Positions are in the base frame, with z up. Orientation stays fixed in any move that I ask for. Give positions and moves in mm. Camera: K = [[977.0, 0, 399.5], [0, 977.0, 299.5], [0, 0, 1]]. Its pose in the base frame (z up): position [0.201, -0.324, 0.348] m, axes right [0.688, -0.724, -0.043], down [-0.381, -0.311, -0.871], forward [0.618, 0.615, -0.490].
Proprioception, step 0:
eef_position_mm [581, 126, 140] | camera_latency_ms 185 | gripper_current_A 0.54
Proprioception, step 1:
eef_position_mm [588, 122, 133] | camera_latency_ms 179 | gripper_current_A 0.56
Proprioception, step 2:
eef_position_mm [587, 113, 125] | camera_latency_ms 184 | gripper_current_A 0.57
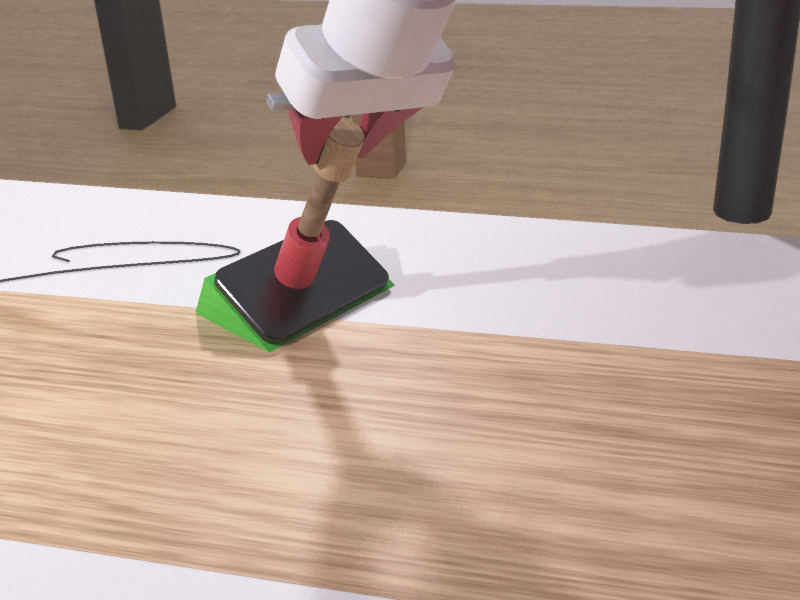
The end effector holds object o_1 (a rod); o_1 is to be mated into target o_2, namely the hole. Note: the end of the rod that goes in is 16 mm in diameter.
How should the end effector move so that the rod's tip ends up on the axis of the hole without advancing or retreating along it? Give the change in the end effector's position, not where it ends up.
[1, 0, 0]

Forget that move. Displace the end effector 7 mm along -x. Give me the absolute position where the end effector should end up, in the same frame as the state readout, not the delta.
[580, 113, 125]

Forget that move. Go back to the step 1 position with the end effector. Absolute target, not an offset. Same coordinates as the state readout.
[588, 122, 133]
